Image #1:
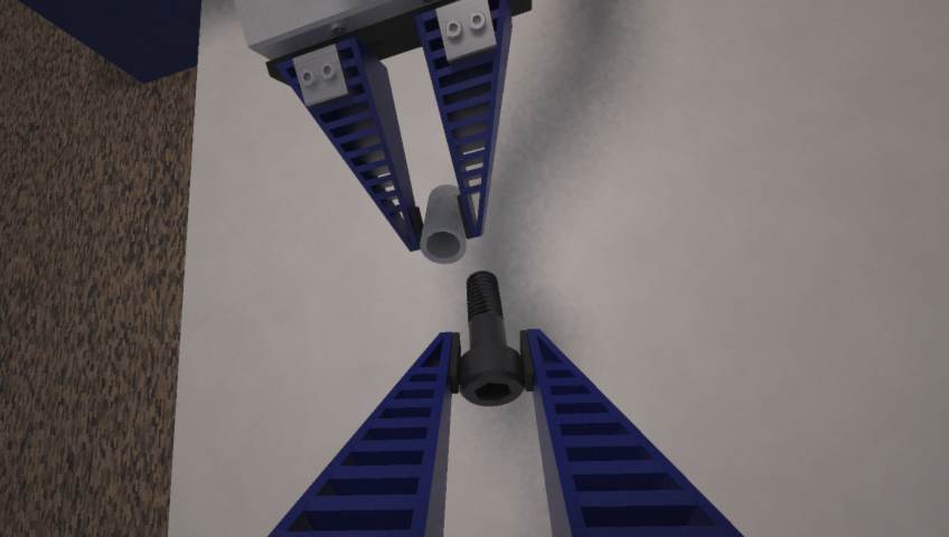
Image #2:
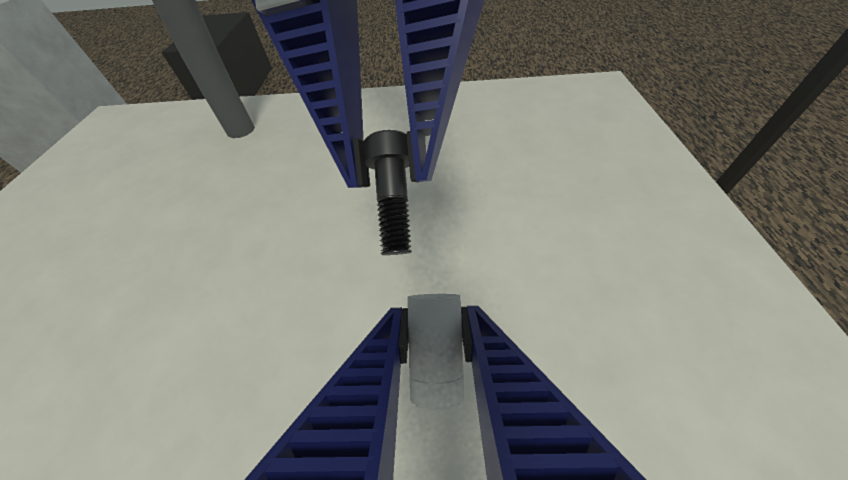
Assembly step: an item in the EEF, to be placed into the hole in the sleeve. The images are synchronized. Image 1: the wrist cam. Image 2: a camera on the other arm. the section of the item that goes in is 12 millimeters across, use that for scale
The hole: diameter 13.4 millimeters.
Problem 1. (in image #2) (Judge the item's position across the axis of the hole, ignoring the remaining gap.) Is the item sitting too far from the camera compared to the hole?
Yes
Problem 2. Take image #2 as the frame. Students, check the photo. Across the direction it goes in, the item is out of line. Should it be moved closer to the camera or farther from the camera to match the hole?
Closer
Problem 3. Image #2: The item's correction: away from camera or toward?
Toward the camera.
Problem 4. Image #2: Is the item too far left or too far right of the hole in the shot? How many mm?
Left, 13 mm
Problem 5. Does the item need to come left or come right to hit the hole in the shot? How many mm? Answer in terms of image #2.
Right, 13 mm
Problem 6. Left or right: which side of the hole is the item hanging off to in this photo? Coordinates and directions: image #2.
left
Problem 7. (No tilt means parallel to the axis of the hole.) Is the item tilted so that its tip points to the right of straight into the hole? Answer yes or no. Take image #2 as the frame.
yes
